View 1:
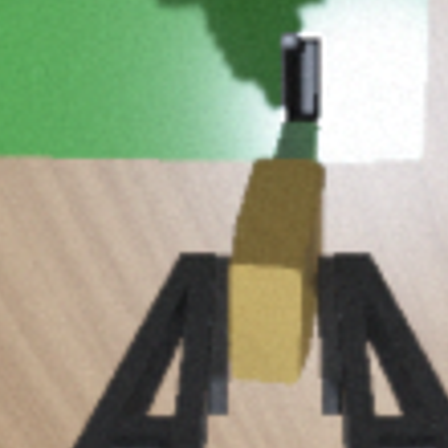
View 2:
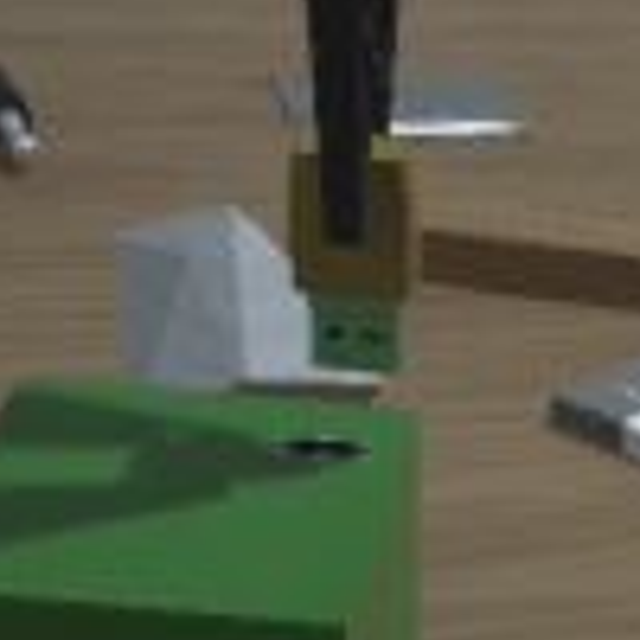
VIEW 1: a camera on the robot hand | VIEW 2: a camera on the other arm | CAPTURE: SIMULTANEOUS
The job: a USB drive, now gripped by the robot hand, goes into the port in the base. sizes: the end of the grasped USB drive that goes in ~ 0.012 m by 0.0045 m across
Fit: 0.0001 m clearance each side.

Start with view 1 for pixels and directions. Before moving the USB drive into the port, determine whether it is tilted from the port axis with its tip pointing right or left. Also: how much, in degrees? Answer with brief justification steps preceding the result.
Tip at (301, 166)
30 mm back along its center line: (267, 318)
If it were straight, that would be at (307, 317)
The difference has a component of 40.2 px left
At about 10.54 px/mm, that's 40.2 / 10.54 = 3.8 mm
Its back end leans asin(3.8 / 30) = 7° that way, so its tip points right
So: right, 7 degrees
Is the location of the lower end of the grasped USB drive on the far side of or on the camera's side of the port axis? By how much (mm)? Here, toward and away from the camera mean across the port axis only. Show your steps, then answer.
View 1: tip at (301, 166), port at (302, 81)
View 2: tip at (357, 364), port at (324, 448)
Let g be the gap along the axis, d the offset away from view 1's camera, and s the offset to the right in view 1
s ≈ -0.7 mm
In view 1 it looks 10.0 mm out along the axis: 0.42 g + 0.91 d = 10.0
In view 2 it looks 11.4 mm out along the axis: 0.9 g - 0.06 d + 0.43 s = 11.4
Solving: g = 13.3 mm, d = 4.8 mm
So: far side, 4.8 mm
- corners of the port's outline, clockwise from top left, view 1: (283, 36), (322, 36), (320, 124), (283, 124)
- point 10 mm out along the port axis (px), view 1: (304, 116)
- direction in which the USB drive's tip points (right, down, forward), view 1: [0.15, -0.30, 0.94]
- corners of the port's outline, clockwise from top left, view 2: (284, 437), (370, 445), (364, 459), (277, 451)
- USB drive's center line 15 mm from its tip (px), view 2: (354, 264)
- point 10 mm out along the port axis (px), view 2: (322, 382)
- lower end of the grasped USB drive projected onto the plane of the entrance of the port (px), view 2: (358, 452)
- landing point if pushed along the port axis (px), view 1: (299, 116)
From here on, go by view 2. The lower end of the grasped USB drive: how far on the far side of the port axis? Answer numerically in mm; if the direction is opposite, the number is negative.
-1.3
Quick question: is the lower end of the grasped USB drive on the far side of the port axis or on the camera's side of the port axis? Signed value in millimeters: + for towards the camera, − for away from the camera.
1.3
